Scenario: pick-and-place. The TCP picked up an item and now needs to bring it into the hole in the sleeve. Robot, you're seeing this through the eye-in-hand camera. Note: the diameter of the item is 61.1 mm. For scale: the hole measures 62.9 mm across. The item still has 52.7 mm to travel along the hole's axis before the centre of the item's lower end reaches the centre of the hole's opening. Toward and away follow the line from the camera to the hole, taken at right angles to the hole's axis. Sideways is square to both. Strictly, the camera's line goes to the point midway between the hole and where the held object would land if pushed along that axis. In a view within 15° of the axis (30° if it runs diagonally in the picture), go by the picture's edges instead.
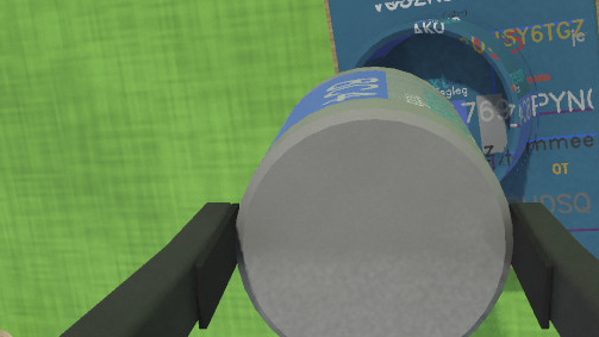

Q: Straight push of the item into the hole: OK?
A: Not yet. Swing the item's back end 11 degrees toward the top of the picture and 18 degrees to the far side, pivoting on its leading end. Shift the item 5.2 mm toward the top of the picture and 2.5 mm to the near side. Then guide it straight in.
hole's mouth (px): (424, 119)
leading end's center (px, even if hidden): (374, 164)
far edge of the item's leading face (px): (298, 211)
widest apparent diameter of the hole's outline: 171 px
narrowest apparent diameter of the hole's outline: 160 px
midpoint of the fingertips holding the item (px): (374, 228)
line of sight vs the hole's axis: 20 degrees
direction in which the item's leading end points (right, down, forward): [0.00, -0.28, 0.96]
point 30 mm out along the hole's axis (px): (397, 133)
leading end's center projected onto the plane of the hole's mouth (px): (425, 135)
